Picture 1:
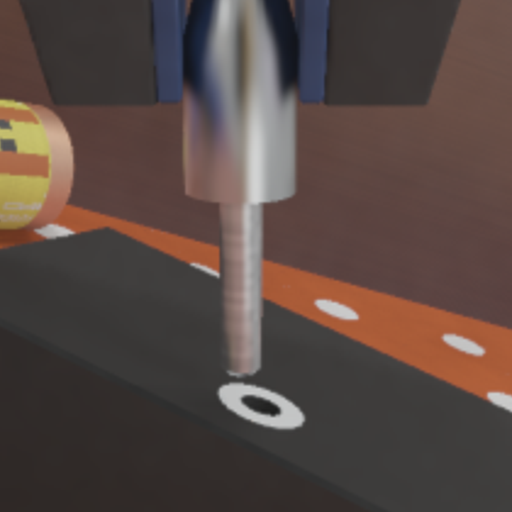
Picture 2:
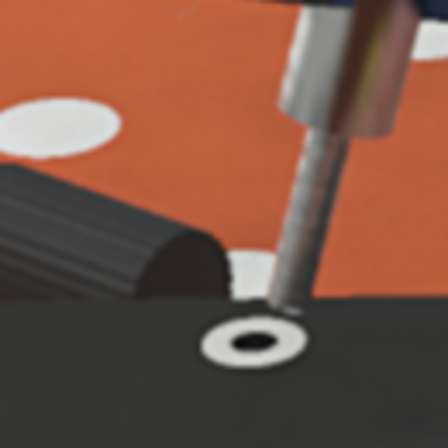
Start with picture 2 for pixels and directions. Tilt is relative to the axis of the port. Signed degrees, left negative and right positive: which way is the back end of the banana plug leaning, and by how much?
+17°

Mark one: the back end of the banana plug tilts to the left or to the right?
right

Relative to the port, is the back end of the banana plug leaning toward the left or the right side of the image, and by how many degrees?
Toward the right side, 17 degrees

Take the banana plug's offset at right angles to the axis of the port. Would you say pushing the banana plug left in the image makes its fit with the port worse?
No

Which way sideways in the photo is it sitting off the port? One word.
right

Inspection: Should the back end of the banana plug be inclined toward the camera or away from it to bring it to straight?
The back end should be inclined 6° toward the camera.

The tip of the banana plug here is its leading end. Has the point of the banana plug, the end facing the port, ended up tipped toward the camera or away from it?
Toward the camera
